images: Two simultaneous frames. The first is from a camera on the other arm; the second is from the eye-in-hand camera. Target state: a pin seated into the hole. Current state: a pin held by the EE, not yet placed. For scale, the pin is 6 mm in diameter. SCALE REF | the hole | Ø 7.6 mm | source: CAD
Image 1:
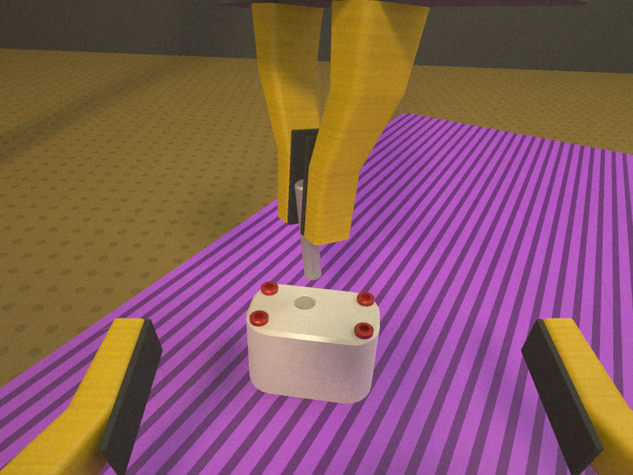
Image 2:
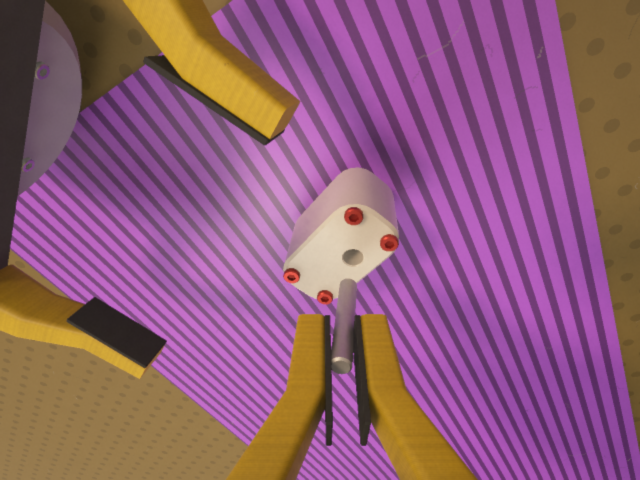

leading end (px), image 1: (313, 275)
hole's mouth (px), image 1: (304, 302)
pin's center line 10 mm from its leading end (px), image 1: (310, 253)
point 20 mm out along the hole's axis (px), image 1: (305, 257)
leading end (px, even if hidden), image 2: (348, 284)
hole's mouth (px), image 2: (353, 258)
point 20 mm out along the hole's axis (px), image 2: (351, 295)
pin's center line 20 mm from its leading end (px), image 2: (344, 322)
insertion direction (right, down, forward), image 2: [0.09, -0.58, 0.81]
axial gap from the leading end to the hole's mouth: 12 mm
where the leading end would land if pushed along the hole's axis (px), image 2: (349, 262)
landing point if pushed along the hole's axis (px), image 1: (311, 302)

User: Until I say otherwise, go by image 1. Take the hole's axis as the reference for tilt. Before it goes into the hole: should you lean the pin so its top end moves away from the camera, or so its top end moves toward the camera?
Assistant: away

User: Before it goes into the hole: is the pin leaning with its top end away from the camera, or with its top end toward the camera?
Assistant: toward

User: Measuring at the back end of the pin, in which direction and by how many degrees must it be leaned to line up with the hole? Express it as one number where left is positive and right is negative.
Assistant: -6°

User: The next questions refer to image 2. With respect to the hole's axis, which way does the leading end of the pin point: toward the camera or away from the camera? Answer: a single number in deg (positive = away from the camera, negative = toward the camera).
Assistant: +8

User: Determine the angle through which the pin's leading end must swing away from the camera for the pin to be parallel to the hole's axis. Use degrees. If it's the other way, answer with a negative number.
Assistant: -8
